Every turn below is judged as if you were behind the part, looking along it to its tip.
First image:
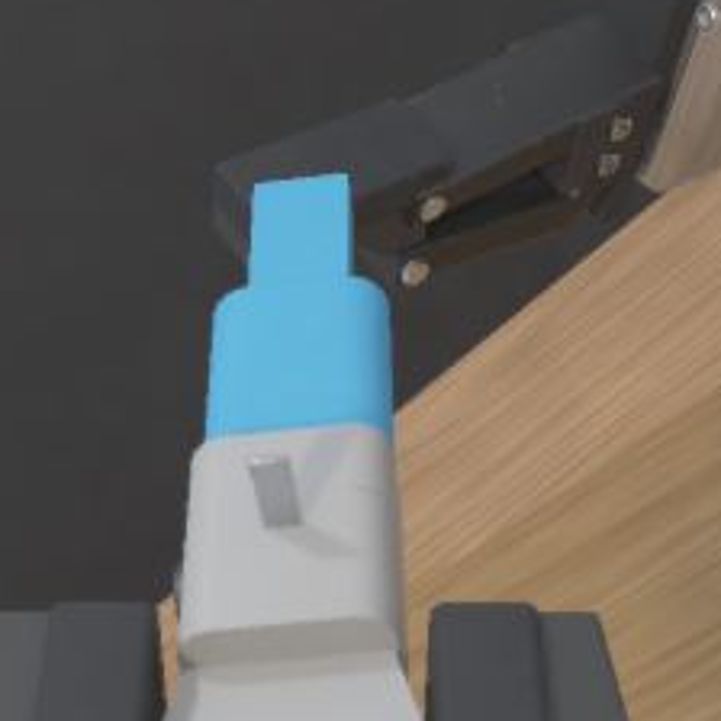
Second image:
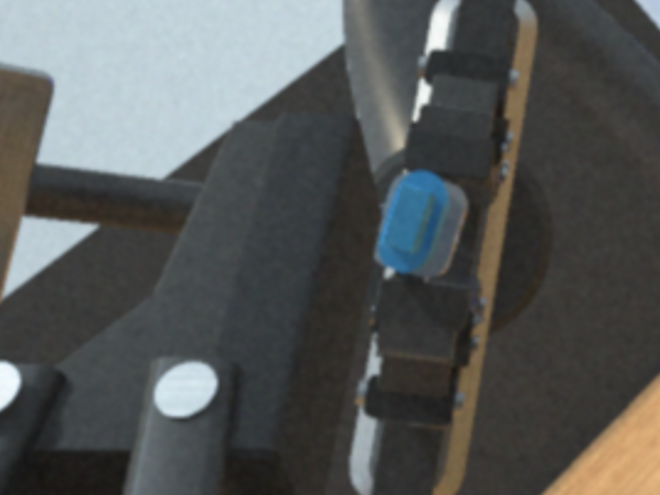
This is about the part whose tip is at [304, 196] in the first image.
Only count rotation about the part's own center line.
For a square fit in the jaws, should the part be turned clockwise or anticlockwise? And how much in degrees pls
clockwise, 8 degrees
